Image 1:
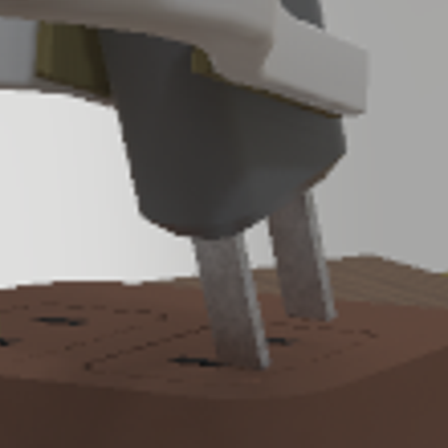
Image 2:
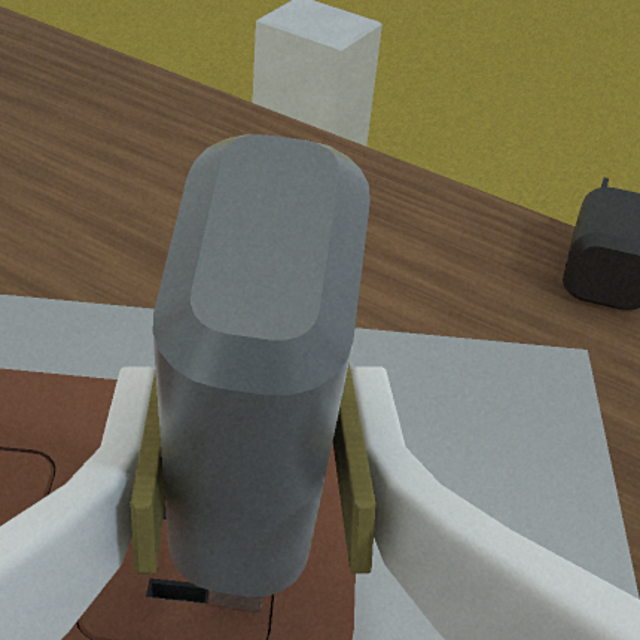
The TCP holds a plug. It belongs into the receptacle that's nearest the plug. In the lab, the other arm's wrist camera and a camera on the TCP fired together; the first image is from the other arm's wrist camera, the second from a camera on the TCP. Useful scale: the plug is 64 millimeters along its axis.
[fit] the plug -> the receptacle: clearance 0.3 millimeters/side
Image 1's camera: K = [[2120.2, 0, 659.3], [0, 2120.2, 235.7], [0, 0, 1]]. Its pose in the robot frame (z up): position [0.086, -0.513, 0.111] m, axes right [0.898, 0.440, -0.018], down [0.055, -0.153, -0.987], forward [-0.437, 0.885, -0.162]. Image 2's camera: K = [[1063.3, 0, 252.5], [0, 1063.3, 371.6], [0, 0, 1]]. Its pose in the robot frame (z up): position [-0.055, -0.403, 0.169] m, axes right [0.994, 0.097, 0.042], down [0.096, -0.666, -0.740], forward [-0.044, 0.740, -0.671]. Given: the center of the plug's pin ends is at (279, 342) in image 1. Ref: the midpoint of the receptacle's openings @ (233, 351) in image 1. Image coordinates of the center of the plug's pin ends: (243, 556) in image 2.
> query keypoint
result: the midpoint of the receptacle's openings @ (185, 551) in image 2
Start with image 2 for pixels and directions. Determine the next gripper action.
Tilt the plug's back end 15.1 degrees away from the viewer, pivoting on its leading end. Roll it 2.3 degrees anticlockwise, as seen from its back end. Move the plug 7.5 mm to the left and 2.2 mm away from the viewer. Then guide it straight in.
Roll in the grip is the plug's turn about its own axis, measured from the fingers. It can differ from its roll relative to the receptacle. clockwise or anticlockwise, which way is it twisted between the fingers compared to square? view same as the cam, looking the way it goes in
clockwise
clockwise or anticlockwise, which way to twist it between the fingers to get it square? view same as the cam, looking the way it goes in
anticlockwise
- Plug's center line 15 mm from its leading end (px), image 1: (254, 223)
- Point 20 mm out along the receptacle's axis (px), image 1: (225, 182)
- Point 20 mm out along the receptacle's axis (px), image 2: (185, 444)
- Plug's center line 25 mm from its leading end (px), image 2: (250, 465)
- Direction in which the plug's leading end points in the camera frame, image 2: [-0.04, 0.54, 0.84]
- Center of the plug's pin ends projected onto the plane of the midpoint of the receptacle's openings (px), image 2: (242, 566)
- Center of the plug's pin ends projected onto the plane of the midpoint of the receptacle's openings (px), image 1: (279, 358)
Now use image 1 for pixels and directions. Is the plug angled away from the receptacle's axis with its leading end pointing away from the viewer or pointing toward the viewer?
Away
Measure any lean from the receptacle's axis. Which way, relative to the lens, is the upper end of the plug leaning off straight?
Toward the lens
